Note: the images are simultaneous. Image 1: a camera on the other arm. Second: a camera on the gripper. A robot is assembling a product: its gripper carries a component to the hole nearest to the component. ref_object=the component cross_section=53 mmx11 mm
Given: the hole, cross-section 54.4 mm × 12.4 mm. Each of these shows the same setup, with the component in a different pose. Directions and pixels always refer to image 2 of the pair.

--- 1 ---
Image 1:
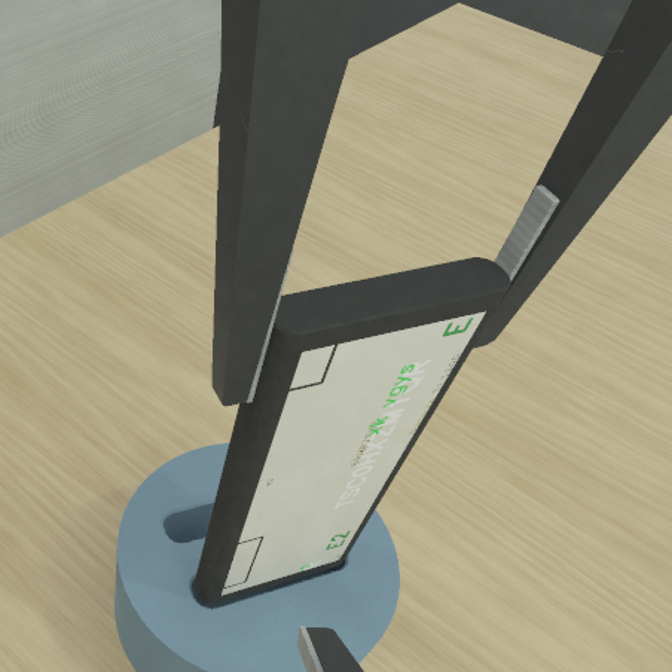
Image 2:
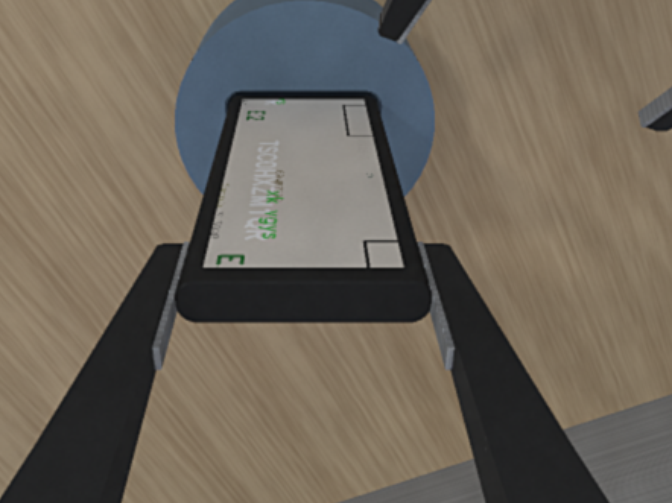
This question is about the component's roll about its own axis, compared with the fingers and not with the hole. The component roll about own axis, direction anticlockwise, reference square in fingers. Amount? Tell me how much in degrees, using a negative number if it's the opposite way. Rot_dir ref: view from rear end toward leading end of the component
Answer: 0
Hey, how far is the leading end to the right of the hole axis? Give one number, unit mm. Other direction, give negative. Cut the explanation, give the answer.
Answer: 0
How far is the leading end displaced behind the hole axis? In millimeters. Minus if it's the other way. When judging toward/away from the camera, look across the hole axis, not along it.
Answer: 0
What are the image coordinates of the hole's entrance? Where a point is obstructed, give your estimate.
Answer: [303, 109]
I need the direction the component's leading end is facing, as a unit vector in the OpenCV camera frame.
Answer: [0.00, -0.43, 0.90]

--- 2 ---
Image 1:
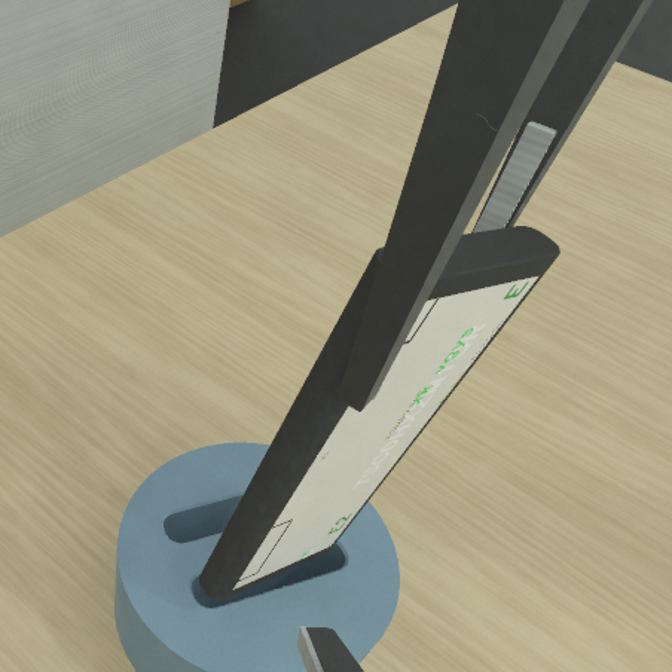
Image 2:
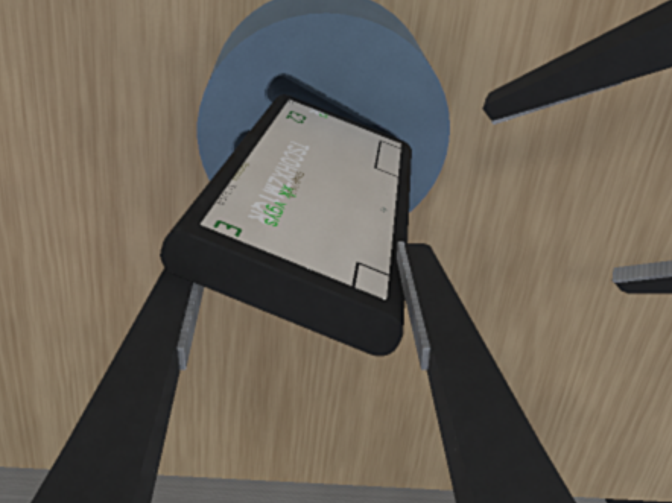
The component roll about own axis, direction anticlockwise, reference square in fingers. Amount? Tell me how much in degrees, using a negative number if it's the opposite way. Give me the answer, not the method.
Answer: -20
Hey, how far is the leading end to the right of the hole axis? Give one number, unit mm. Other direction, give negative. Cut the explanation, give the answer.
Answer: +2
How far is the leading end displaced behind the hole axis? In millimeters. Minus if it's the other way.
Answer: +2
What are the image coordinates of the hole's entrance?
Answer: [334, 120]
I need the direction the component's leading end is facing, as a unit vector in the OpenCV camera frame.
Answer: [0.17, -0.35, 0.92]

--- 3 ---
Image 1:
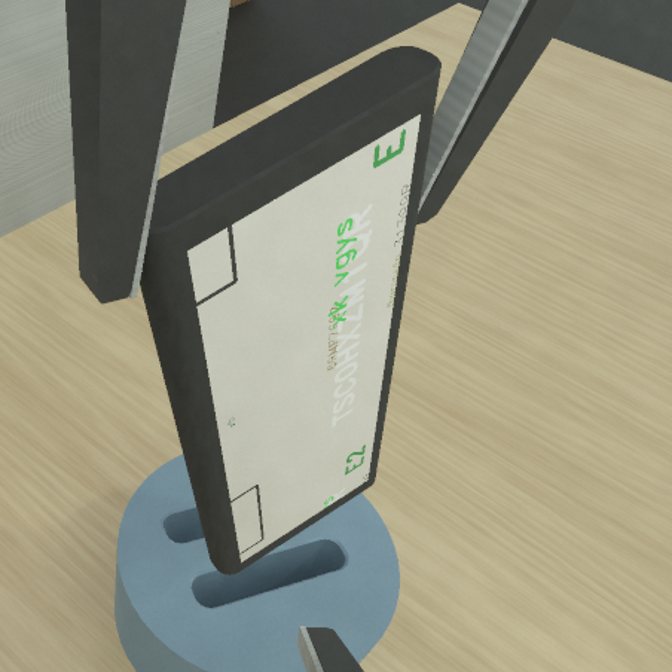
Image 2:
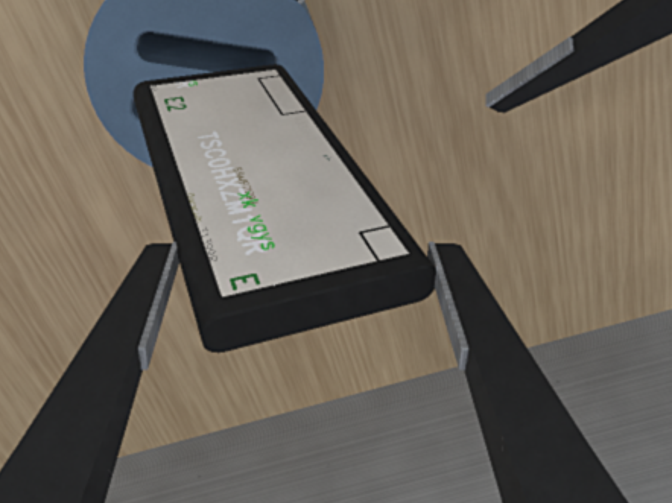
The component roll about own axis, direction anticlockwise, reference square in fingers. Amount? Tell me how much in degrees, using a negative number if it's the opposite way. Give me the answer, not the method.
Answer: -1
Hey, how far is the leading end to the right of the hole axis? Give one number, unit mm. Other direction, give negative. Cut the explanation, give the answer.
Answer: +3
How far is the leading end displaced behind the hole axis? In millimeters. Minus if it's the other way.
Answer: -2
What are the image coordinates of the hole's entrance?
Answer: [207, 56]
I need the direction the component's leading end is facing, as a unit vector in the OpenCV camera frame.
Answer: [-0.33, -0.52, 0.79]

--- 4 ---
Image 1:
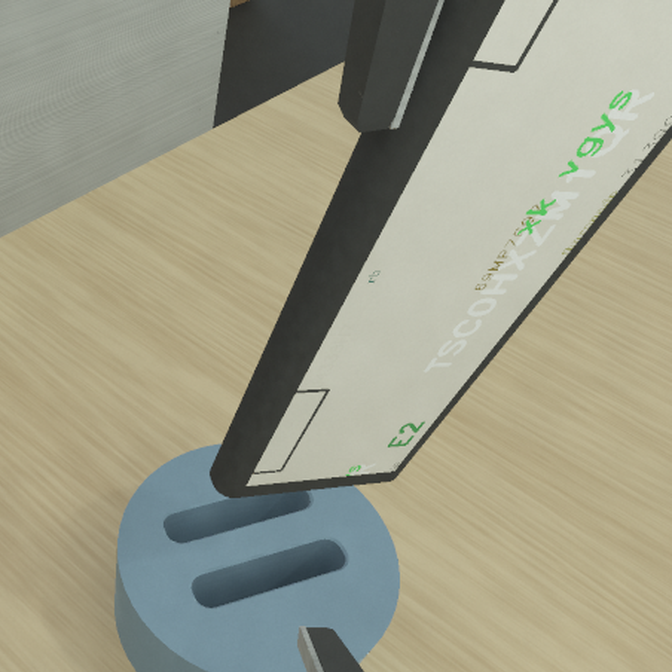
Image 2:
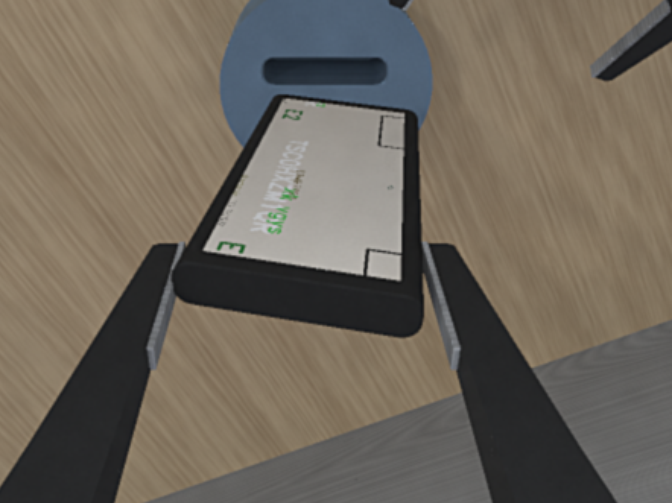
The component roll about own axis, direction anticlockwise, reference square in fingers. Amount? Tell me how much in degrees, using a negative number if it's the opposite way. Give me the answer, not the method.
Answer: -4
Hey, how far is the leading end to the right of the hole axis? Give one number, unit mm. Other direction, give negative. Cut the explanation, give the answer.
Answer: +5
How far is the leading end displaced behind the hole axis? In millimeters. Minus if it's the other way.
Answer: -2
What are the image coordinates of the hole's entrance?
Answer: [325, 71]
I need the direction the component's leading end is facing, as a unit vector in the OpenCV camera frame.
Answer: [0.15, -0.41, 0.90]

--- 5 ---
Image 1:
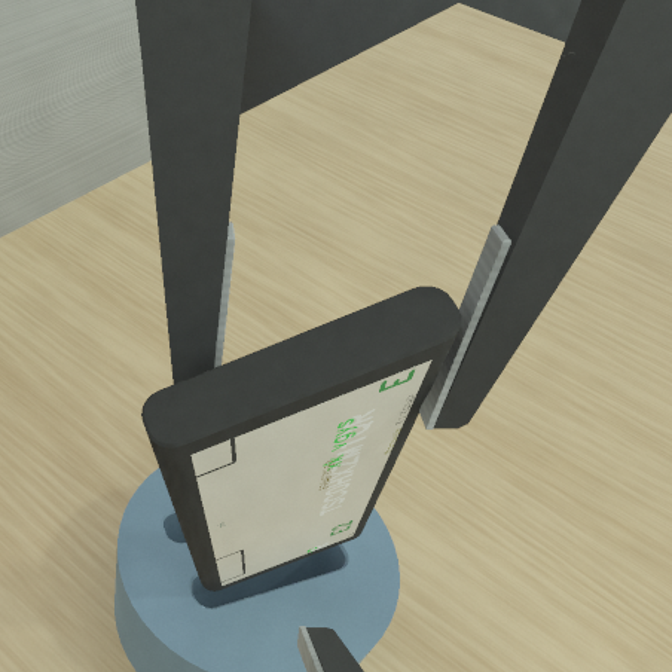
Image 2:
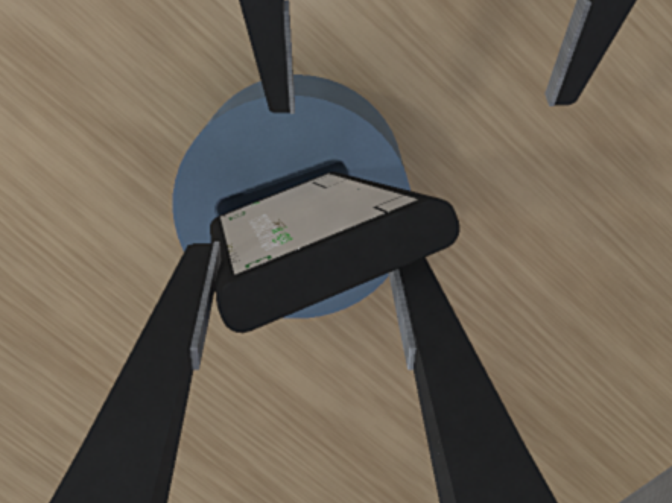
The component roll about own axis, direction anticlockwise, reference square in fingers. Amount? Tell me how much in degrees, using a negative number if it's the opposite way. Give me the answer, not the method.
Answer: +21
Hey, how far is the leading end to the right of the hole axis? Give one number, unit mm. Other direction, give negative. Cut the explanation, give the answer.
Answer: 0
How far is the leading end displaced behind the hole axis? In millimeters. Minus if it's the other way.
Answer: 0
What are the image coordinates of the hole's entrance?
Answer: [282, 194]
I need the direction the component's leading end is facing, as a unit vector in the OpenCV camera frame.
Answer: [-0.16, -0.03, 0.99]
